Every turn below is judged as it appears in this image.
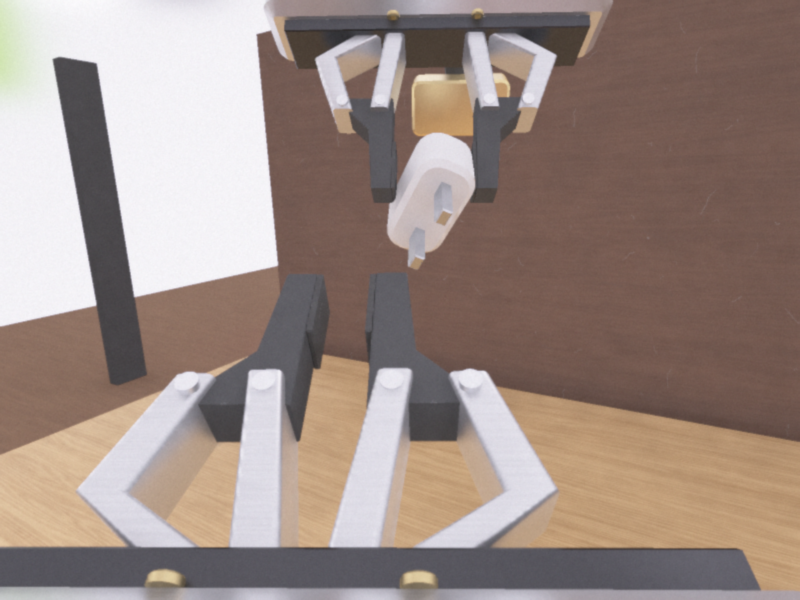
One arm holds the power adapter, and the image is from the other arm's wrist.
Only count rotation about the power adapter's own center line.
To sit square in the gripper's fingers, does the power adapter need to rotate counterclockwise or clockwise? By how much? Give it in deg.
Counterclockwise, 25°
